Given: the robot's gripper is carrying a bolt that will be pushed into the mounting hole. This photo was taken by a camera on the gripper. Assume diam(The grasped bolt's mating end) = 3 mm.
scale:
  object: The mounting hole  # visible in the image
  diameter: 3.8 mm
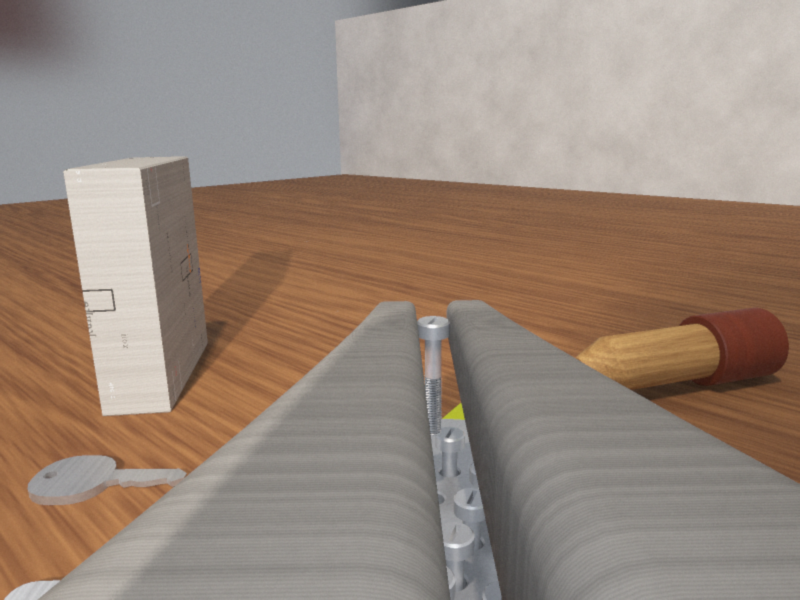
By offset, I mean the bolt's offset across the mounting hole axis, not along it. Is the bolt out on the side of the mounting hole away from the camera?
Yes
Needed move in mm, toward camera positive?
3.6 mm
